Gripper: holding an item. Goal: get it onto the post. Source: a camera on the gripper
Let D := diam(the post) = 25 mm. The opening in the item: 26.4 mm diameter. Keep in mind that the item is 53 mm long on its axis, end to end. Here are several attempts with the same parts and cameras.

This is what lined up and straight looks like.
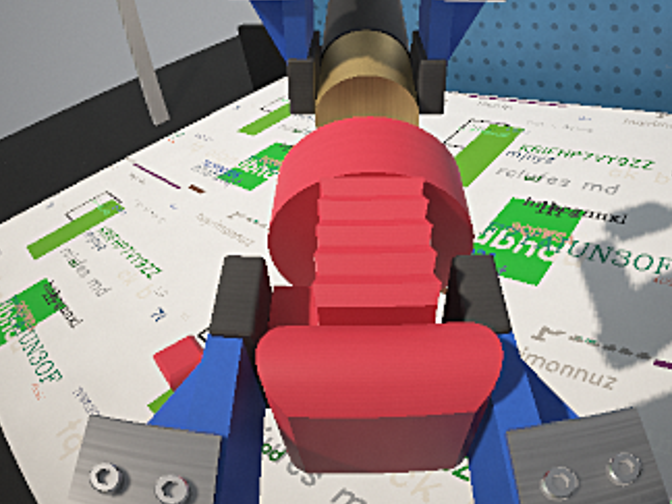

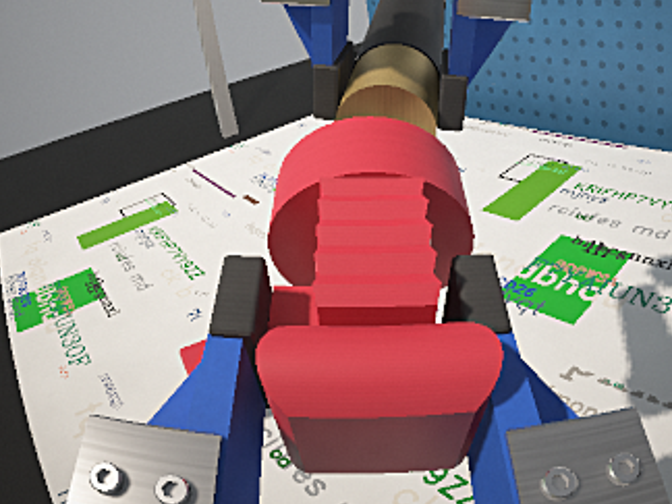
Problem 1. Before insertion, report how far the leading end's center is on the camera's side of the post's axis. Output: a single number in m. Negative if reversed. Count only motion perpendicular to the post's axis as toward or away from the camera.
0.0021
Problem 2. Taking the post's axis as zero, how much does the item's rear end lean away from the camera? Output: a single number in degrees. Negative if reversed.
2
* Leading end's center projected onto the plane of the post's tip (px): (384,122)

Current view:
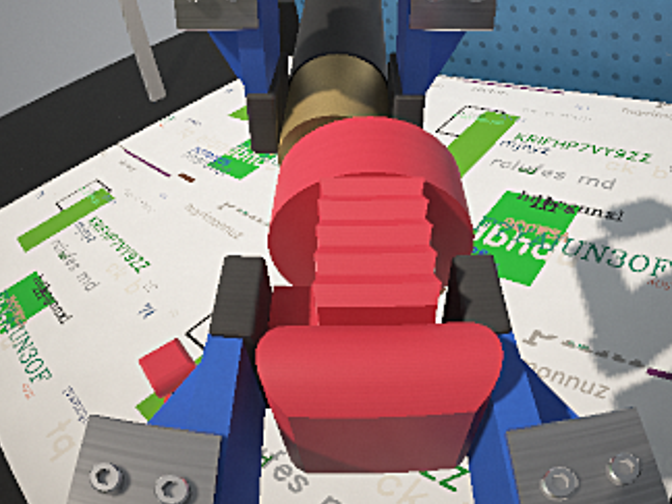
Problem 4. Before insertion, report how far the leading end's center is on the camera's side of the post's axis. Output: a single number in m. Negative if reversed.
0.0008
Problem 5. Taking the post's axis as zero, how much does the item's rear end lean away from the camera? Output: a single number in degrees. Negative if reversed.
-3
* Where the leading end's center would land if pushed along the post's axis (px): (368,159)

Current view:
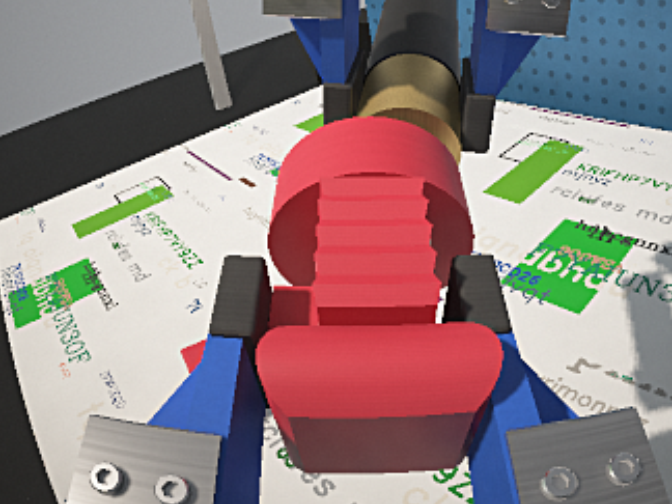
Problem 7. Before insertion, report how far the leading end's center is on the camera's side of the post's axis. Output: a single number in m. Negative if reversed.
0.0004
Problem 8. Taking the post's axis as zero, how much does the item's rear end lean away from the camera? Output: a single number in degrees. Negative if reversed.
-1
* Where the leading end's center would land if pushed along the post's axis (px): (376,149)

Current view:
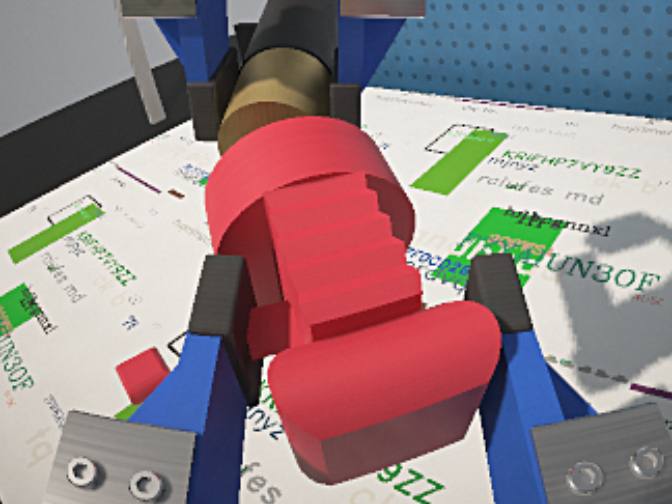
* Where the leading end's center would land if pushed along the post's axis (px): (302,151)
